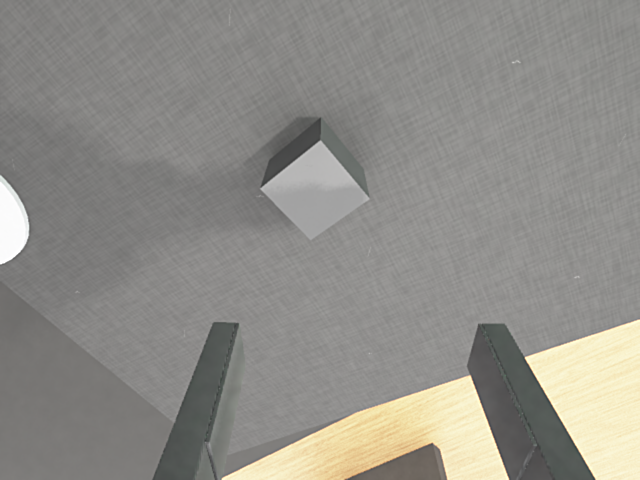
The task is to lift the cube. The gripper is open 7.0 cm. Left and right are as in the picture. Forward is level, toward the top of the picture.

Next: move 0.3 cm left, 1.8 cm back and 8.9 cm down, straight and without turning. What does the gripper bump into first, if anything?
Nothing

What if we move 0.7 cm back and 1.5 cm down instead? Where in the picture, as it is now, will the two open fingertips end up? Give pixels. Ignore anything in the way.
(252, 326) and (455, 327)
